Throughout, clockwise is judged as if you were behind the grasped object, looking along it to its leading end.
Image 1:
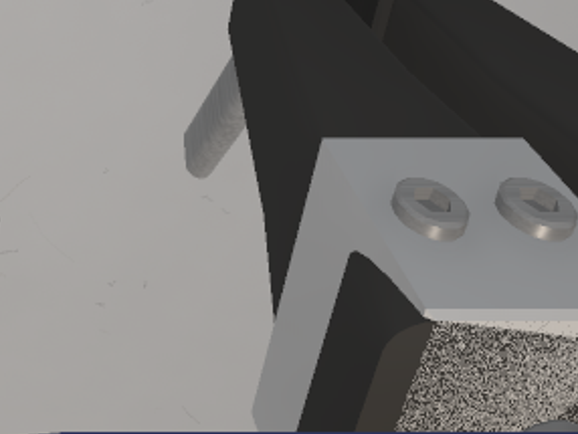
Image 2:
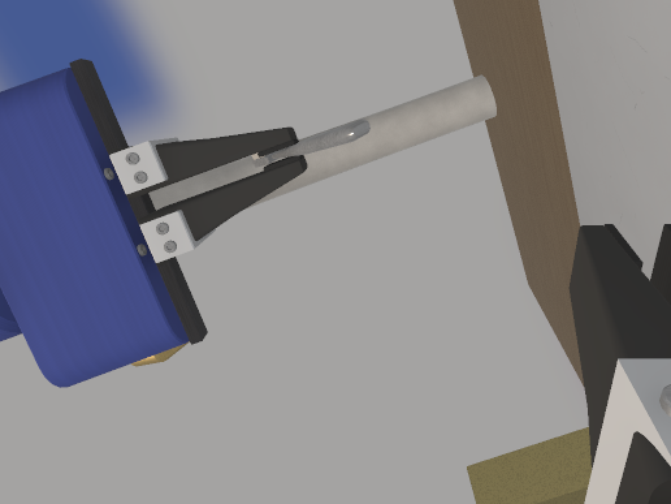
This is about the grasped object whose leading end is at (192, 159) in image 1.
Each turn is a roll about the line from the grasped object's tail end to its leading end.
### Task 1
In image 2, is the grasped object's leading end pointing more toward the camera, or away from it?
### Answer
toward

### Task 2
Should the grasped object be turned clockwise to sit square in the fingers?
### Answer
no
